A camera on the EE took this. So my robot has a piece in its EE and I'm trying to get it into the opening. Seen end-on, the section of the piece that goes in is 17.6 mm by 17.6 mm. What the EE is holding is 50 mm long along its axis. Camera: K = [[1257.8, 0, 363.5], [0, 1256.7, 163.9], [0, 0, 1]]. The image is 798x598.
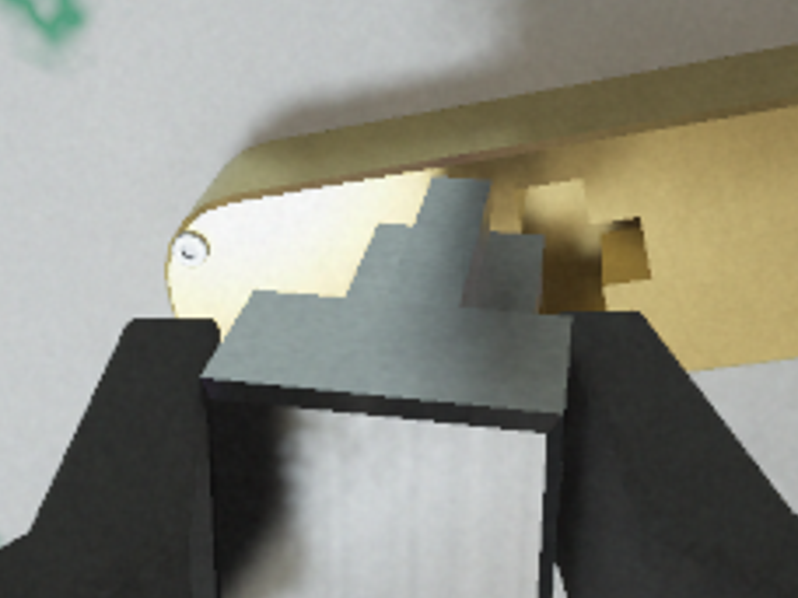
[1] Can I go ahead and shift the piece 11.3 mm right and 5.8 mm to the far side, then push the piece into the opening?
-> Not yet. Roll the piece 14 degrees counterclockwise, as seen from its tail end. Then make that move, and guide it straight in.
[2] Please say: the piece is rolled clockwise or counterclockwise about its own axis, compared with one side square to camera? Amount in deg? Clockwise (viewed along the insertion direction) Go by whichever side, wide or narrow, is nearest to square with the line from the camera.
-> Counterclockwise, 13 degrees
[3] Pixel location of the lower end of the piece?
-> [459, 255]
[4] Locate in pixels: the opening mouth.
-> [562, 260]
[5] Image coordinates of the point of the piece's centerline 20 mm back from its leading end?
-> [433, 348]
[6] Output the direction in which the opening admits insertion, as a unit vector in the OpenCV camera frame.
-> [0.16, -0.35, 0.92]
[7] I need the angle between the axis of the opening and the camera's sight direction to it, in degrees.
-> 25 degrees
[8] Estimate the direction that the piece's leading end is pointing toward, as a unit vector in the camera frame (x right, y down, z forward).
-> [0.19, -0.36, 0.92]
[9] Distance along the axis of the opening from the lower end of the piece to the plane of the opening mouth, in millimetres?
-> 14.4 mm
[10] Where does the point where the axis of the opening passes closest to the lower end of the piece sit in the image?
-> [561, 317]
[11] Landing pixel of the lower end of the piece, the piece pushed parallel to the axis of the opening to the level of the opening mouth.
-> [470, 204]
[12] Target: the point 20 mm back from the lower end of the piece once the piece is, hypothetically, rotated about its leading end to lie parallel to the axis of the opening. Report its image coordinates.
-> [440, 346]
